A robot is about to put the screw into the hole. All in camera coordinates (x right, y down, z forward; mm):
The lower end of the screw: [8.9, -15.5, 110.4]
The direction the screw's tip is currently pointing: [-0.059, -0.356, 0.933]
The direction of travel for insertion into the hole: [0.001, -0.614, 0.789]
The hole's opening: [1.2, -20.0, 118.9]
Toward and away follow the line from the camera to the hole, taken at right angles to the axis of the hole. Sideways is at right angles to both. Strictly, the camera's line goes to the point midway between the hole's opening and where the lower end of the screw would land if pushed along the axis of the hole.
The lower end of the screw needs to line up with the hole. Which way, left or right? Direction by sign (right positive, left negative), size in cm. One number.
-0.78

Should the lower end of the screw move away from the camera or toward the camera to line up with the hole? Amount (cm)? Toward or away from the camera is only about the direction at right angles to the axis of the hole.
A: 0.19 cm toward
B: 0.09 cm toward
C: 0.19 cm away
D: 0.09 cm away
D

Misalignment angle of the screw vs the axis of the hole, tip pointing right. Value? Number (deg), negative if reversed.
-5

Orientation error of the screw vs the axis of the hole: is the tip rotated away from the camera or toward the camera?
away
